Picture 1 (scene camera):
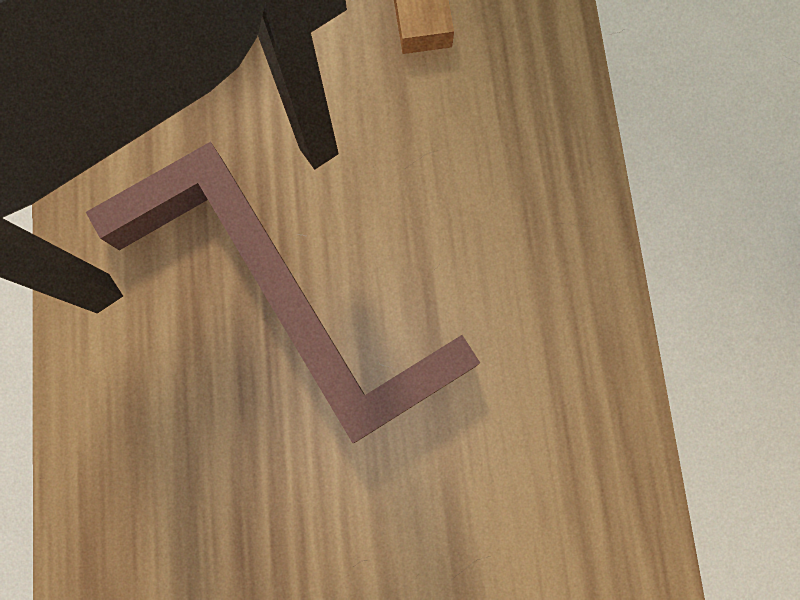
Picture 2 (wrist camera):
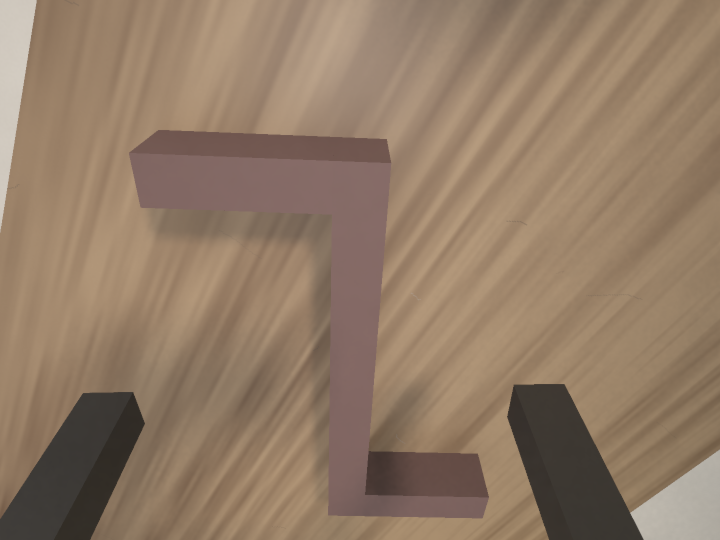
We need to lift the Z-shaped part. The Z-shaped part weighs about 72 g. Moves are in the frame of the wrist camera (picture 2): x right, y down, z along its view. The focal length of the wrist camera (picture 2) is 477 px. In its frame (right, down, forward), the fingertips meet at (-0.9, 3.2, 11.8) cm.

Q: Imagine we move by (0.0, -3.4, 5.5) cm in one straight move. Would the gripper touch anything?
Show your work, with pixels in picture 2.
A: Path of the gripper's tip: (324, 399) to (334, 264)
Height above the table: 5.4 cm to -1.1 cm
After 5.5 cm, a finger hits the table at (471, 268).
Answer: Yes
